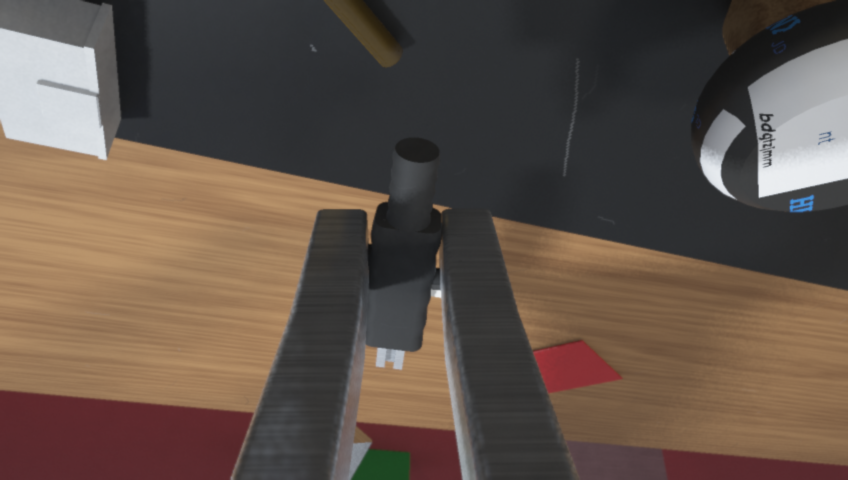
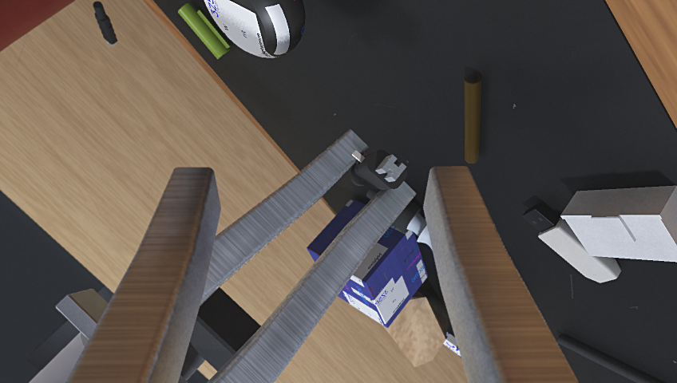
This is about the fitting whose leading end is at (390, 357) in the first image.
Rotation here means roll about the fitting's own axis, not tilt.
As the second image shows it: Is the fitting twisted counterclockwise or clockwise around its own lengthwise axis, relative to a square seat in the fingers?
Counterclockwise
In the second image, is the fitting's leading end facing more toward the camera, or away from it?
Toward
